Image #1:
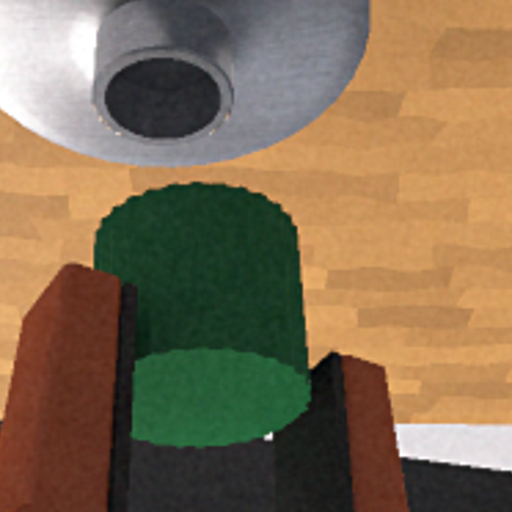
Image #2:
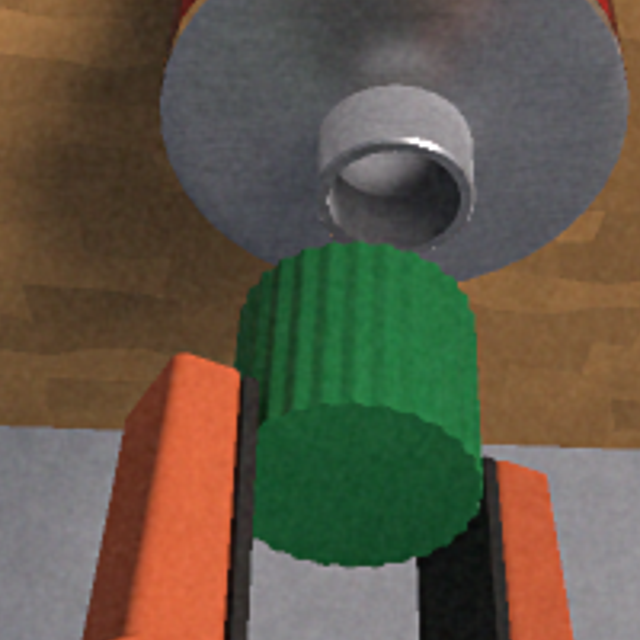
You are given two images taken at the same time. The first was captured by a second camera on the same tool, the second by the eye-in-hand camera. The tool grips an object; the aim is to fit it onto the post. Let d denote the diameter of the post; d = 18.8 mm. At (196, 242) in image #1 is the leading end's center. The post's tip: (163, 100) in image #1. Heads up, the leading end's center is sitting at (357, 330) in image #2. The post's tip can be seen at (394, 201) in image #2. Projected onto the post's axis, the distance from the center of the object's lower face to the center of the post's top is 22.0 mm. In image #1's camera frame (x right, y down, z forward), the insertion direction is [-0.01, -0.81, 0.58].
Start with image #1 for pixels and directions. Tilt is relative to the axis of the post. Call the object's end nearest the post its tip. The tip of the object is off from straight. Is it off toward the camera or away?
toward

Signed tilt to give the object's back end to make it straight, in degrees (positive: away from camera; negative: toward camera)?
-3.3°
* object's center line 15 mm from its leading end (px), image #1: (199, 350)
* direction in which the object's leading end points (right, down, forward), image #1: [-0.03, -0.84, 0.54]
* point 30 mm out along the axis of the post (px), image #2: (397, 401)
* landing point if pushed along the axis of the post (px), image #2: (358, 188)
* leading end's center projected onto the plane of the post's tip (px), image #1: (195, 110)

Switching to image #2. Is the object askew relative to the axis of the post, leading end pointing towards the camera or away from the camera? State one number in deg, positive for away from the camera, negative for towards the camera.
+3.3

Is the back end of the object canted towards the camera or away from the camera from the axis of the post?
towards

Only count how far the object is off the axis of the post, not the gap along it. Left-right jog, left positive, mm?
-4.2 mm

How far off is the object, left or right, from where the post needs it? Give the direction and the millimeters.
4.2 mm left
